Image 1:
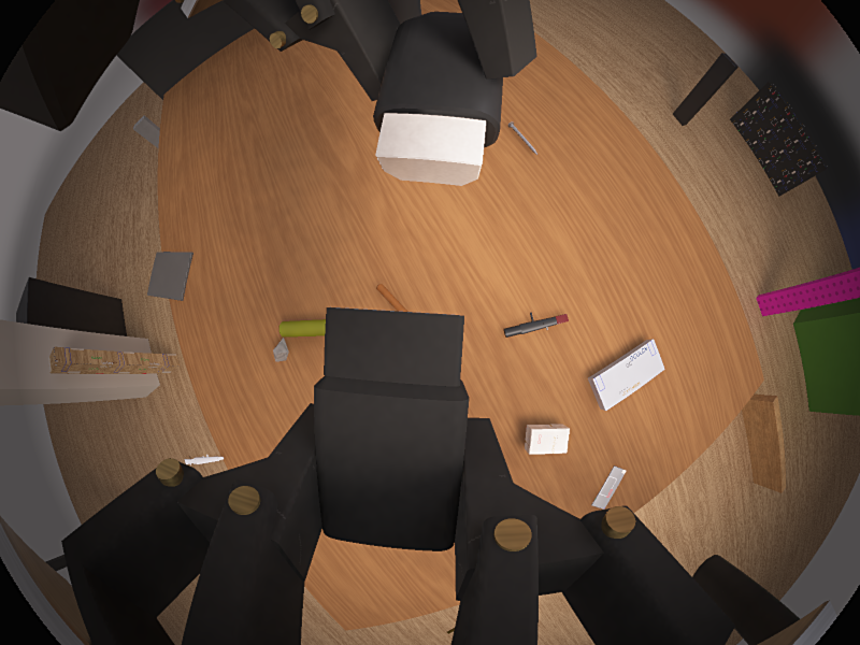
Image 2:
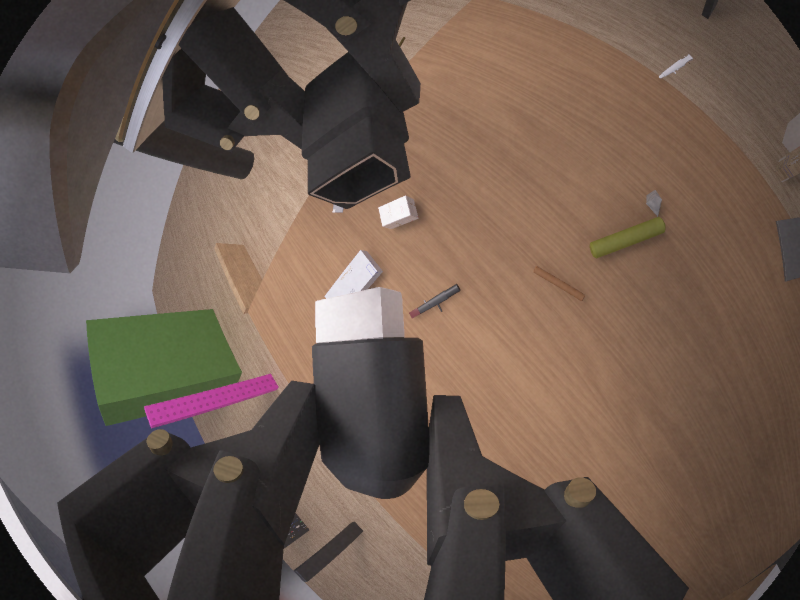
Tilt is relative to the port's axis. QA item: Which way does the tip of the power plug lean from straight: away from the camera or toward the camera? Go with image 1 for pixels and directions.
The tip leans 4° away from the camera.
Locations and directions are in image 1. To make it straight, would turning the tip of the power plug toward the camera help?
Yes
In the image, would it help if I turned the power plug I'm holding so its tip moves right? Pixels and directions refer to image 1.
Yes
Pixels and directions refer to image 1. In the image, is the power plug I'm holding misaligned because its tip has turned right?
No
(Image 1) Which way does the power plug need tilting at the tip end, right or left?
Right
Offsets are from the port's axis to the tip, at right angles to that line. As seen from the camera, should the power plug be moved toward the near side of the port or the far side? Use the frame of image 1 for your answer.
near
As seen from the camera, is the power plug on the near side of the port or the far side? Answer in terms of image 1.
far
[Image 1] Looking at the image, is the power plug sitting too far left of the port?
No
